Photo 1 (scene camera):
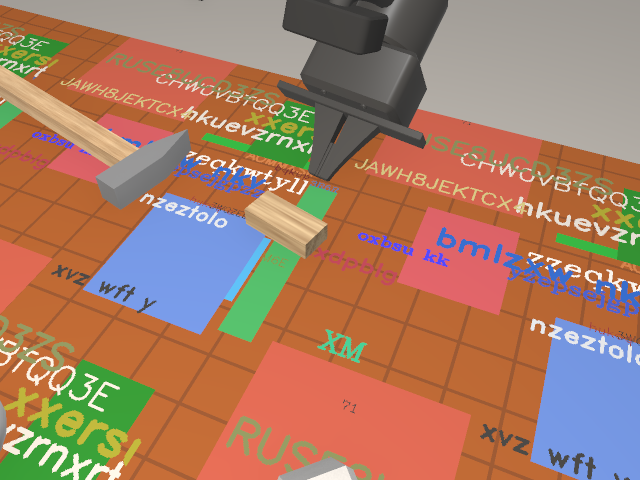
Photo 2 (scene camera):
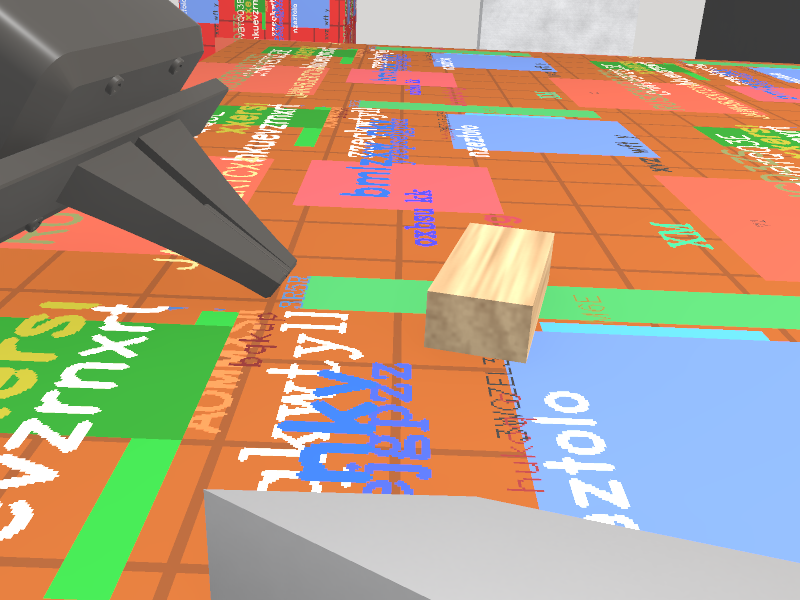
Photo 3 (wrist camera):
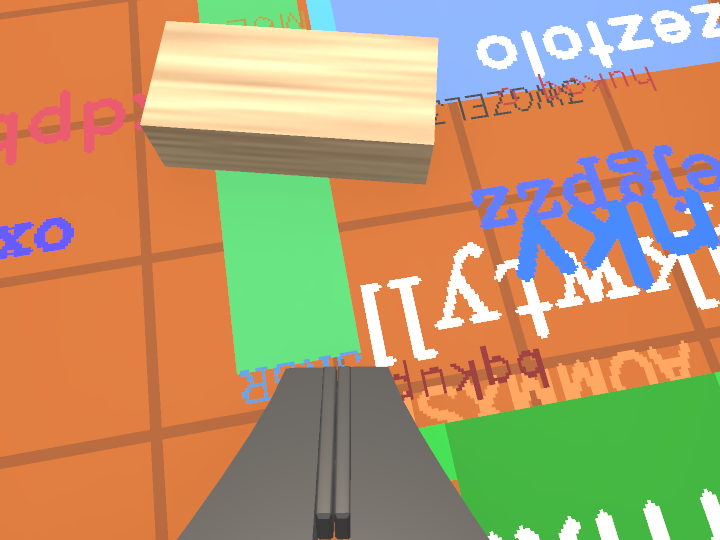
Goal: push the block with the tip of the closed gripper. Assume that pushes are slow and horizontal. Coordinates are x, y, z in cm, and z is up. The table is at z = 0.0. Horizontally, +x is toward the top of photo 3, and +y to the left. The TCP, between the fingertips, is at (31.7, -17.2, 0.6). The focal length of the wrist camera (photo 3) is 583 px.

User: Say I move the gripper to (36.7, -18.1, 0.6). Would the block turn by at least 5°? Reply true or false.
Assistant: true

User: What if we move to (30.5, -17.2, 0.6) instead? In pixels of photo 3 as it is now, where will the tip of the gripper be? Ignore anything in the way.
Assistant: (336, 450)
